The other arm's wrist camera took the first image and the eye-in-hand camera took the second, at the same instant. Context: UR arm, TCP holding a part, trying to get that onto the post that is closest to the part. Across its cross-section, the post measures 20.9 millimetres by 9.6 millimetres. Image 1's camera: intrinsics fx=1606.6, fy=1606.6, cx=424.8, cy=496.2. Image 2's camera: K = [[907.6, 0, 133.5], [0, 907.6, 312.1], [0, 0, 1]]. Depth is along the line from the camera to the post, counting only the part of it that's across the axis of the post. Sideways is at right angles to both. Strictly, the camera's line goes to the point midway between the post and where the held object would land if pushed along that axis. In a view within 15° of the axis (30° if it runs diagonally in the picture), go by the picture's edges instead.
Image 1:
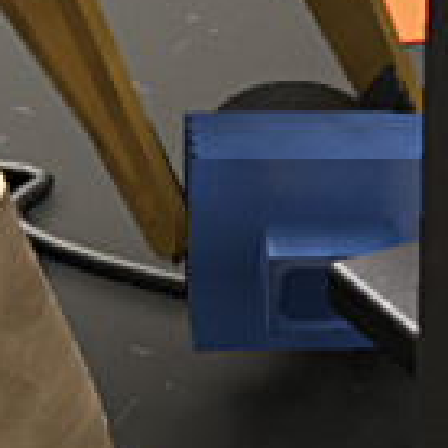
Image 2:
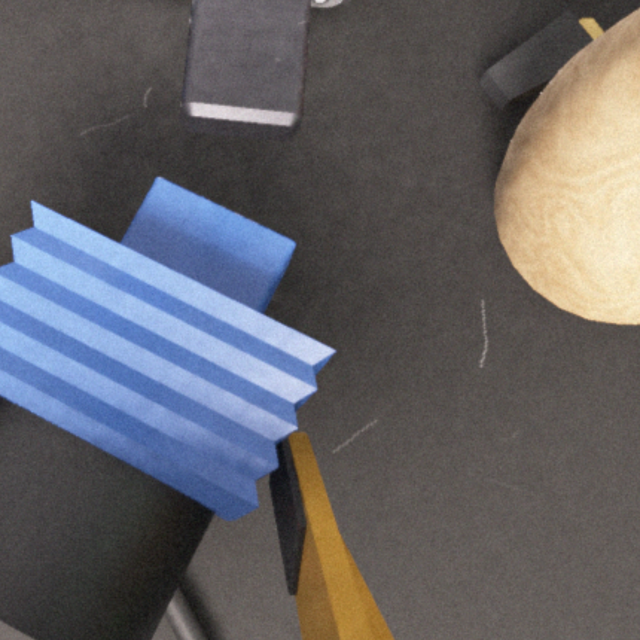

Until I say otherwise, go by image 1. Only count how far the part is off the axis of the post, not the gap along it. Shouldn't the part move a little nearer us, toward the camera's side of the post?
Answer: Yes
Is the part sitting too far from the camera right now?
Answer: Yes
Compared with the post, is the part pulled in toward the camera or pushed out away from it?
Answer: Pushed out
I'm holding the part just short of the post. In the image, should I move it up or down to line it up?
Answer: up
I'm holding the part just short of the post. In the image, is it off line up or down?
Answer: down
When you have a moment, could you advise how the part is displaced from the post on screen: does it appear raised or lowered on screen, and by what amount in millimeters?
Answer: Lowered, 7.3 mm
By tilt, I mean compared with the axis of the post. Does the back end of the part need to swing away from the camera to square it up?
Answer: No
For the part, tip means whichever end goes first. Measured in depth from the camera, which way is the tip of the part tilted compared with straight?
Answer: Toward the camera
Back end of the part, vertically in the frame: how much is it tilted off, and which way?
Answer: 14°, up
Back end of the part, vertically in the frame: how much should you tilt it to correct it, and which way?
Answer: 14°, down
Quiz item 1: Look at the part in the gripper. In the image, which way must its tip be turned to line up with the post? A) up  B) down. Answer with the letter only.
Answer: A
